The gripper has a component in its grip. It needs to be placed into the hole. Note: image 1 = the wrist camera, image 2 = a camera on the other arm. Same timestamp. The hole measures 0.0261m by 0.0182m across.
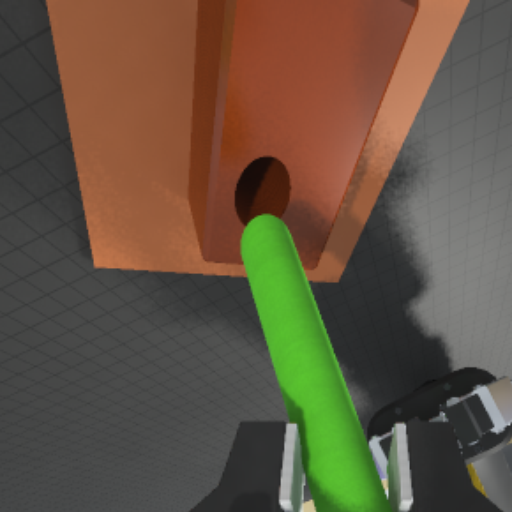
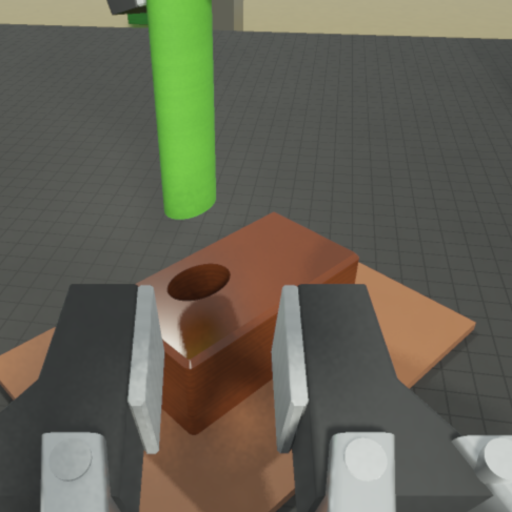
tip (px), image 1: (267, 250)
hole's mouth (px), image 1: (262, 196)
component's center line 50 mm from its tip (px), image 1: (315, 397)
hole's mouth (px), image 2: (199, 281)
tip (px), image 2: (190, 203)
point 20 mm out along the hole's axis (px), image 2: (196, 235)
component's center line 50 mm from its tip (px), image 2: (182, 51)
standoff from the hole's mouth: 29.0 mm
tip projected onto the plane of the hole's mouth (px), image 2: (194, 271)
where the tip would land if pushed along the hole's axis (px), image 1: (245, 185)
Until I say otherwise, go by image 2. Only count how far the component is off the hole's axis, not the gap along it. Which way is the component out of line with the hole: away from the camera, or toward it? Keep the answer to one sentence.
It is out of line away from the camera.
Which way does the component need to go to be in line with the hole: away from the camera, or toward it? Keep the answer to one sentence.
It needs to go toward the camera.
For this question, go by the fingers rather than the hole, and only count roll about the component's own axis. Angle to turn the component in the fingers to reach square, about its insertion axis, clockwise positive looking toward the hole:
-6°
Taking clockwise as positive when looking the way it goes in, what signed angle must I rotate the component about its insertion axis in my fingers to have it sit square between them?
-6°
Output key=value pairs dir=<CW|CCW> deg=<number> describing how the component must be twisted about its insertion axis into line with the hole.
dir=CW deg=17
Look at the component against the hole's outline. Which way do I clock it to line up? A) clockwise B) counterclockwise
A
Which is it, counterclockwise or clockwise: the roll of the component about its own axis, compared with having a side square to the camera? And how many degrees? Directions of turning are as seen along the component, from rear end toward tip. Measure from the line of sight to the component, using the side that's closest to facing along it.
clockwise, 34°
